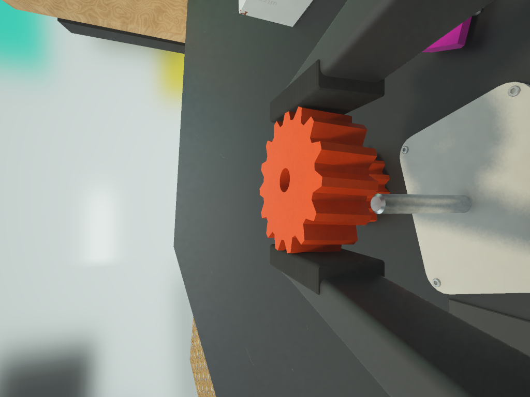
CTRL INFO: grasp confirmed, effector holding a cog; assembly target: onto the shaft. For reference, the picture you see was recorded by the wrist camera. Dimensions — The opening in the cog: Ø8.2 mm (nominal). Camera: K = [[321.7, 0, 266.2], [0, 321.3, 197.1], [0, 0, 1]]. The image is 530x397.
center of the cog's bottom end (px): (332, 184)
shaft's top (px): (375, 203)
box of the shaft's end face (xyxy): [370, 196, 381, 211]
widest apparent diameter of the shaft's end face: 15 px
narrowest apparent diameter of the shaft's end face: 11 px
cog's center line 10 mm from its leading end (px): (307, 182)
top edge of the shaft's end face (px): (376, 196)

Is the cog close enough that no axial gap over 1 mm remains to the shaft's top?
no
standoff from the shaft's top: 19.8 mm
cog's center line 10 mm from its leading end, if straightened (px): (307, 183)
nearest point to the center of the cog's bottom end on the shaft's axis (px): (332, 203)
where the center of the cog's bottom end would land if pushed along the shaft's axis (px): (375, 185)

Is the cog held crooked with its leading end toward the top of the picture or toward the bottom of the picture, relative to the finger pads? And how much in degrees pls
3.0° down

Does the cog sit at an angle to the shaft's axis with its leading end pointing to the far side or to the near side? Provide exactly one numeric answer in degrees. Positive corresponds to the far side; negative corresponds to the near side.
-2.4

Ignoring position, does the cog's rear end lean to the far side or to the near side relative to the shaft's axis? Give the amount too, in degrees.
2.4° to the far side

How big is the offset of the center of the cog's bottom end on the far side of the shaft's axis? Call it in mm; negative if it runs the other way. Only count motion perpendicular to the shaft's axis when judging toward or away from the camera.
+0.5

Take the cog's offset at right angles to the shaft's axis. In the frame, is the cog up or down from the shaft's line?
It's up from the line in the frame.

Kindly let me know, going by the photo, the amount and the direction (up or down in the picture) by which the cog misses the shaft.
Up, 7.0 mm

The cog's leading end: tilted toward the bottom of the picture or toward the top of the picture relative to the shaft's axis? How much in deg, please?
2.4° down

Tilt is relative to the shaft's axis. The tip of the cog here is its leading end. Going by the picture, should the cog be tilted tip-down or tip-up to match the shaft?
tip-up
